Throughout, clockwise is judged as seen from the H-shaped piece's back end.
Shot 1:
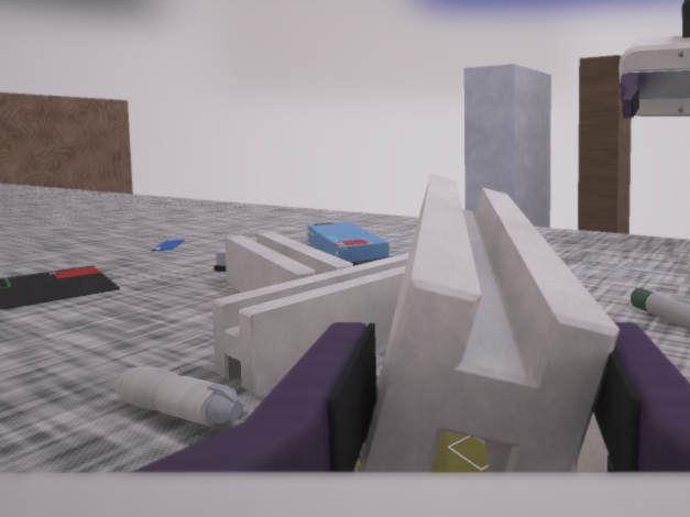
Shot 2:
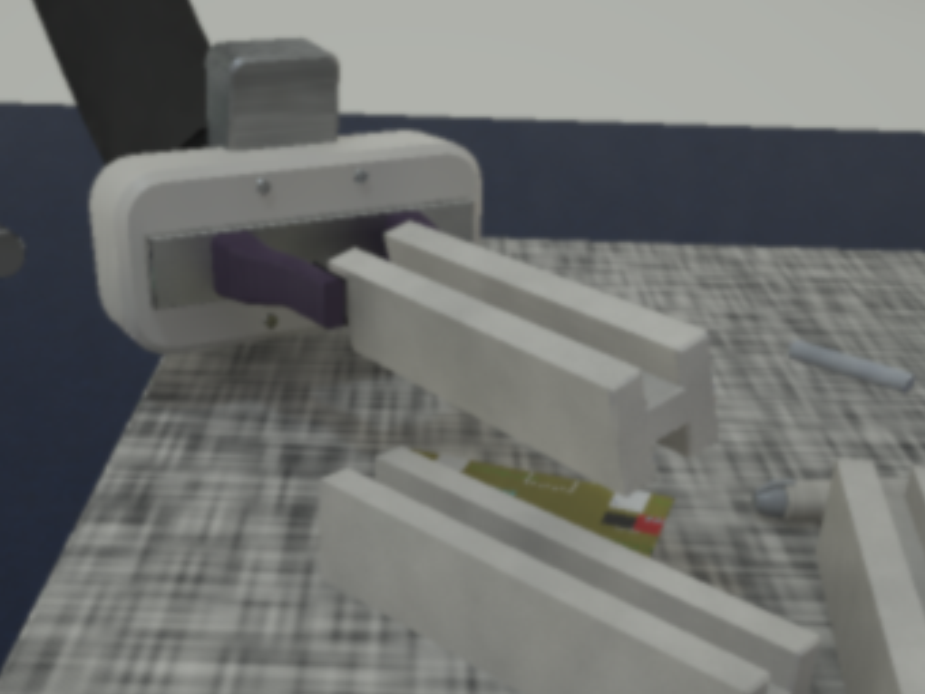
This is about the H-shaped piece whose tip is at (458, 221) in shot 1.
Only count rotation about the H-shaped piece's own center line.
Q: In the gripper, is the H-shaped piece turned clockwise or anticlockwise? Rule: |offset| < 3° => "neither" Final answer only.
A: clockwise
